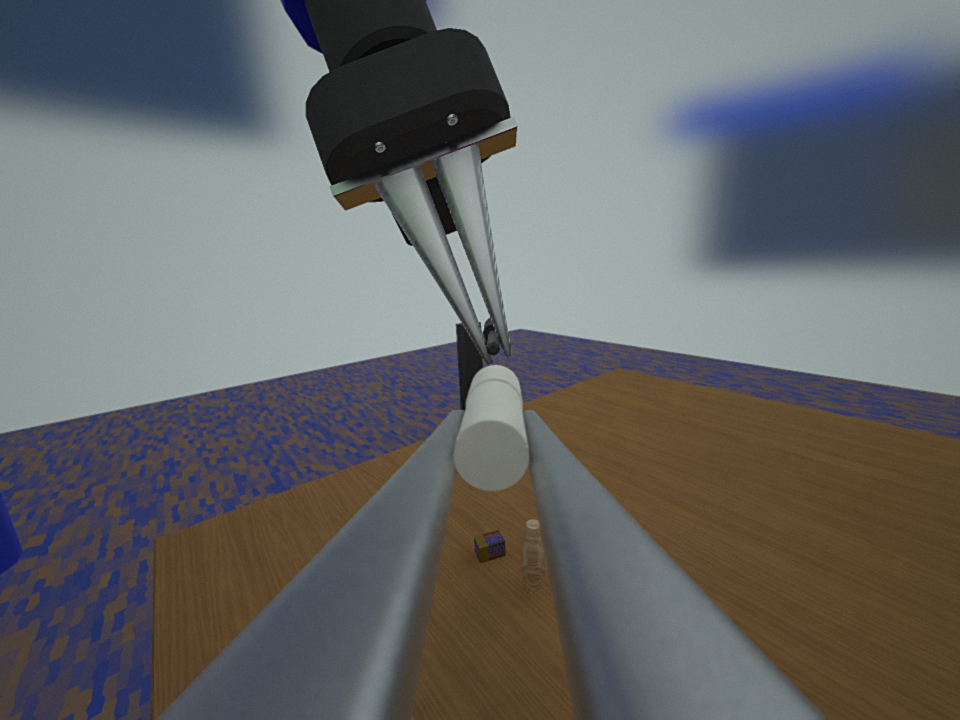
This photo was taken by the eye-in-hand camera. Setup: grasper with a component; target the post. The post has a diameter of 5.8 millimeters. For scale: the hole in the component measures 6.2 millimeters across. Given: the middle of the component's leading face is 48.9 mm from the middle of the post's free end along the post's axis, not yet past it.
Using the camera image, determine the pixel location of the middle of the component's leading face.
(495, 388)
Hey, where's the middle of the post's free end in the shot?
(493, 349)
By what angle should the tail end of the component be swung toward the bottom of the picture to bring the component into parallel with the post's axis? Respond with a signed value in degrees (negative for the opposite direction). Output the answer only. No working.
1
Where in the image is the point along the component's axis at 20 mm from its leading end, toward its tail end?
(494, 409)
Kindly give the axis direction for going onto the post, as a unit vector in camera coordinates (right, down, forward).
[0.04, -0.20, 0.98]
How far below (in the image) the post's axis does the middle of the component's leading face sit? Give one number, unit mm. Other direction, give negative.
3
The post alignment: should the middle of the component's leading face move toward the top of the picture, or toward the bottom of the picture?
up
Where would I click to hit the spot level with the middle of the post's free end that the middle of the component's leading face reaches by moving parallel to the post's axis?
(495, 356)
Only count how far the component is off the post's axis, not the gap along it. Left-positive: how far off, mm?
-1 mm
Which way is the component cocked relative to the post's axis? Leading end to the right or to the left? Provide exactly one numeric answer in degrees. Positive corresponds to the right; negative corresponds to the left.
1
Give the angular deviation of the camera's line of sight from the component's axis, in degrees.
15
